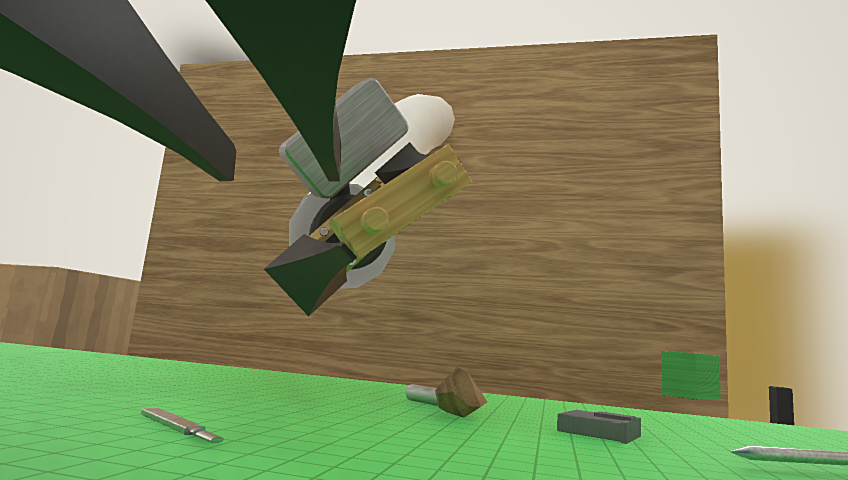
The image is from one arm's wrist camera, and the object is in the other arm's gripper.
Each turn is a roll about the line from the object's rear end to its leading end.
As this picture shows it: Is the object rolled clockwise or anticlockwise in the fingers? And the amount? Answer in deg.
Clockwise, 8 deg
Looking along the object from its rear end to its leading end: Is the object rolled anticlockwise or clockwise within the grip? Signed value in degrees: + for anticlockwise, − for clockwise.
8
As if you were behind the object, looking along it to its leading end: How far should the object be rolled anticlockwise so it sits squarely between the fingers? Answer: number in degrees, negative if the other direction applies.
-8
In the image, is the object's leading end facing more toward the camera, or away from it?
Toward
